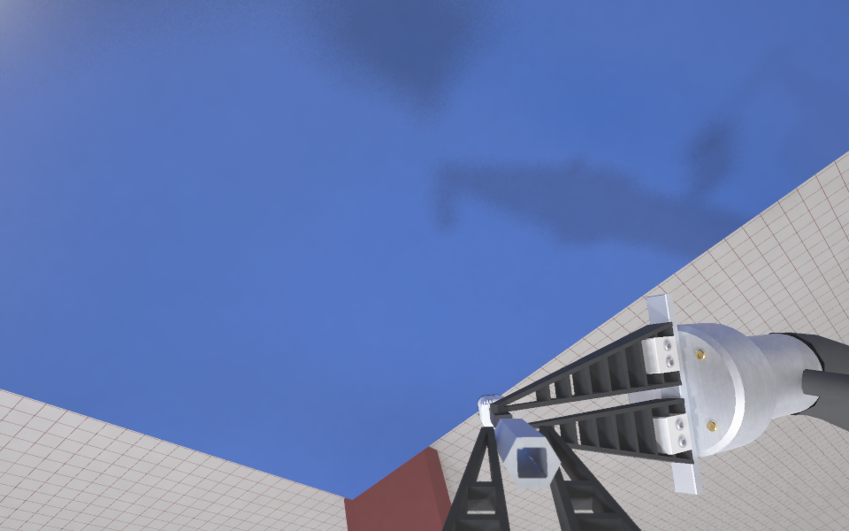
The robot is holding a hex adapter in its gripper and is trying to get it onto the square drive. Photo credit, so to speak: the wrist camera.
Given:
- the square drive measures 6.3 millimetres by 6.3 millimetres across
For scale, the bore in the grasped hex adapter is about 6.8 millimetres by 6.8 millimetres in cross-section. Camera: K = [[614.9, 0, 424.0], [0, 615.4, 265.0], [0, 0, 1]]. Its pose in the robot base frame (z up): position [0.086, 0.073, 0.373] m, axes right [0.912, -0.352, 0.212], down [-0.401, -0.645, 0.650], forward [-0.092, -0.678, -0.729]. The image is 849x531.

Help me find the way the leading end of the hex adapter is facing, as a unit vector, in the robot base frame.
[-0.12, -0.78, -0.61]

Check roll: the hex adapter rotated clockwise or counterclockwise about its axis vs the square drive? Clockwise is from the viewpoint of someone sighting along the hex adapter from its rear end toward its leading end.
clockwise

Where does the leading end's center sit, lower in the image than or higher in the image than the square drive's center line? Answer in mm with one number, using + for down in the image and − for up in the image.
0

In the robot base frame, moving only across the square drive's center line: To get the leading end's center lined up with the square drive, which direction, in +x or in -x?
+x

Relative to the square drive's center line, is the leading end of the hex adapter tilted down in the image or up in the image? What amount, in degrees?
0°

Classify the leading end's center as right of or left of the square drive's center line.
left

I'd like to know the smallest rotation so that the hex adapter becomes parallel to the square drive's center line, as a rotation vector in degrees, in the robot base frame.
[0, 0, 0]
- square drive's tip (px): (504, 423)
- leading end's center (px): (511, 437)
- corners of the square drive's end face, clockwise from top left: (495, 415), (512, 414), (514, 431), (497, 432)
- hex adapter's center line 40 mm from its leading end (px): (528, 457)
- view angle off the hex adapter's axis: 9°
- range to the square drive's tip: 24.3 cm

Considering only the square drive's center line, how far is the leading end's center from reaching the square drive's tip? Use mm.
Can't tell exactly from nearly end-on: roughly 35 to 60 mm. A side view would help.
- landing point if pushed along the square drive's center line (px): (499, 422)
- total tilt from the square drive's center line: 0°
